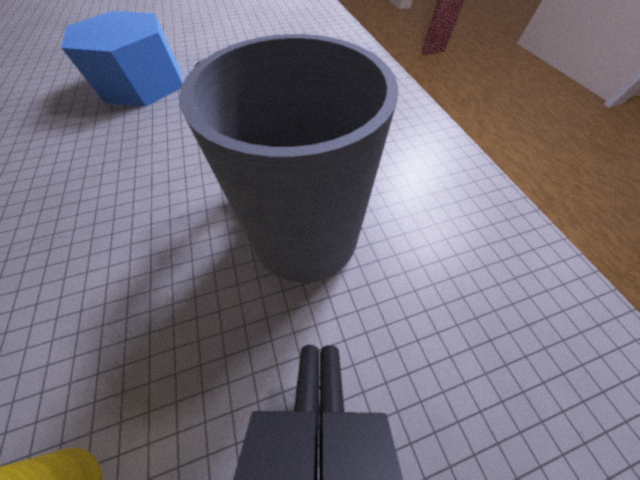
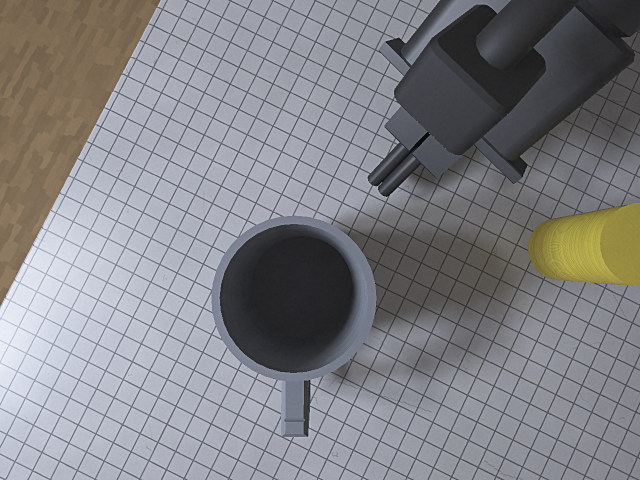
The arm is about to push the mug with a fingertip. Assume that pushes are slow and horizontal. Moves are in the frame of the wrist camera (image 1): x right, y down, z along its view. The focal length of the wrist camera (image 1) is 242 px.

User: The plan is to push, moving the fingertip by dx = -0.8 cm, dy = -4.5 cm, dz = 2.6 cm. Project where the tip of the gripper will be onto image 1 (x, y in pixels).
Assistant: (304, 257)

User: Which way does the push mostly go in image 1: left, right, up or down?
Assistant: up

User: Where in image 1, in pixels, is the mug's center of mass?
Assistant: (292, 183)

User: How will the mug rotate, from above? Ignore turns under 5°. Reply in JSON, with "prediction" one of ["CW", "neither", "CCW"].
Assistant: {"prediction": "neither"}

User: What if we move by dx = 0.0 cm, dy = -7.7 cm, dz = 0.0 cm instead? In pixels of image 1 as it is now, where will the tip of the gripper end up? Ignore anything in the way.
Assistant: (319, 189)

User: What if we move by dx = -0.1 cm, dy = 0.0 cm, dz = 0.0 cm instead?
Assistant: (317, 364)
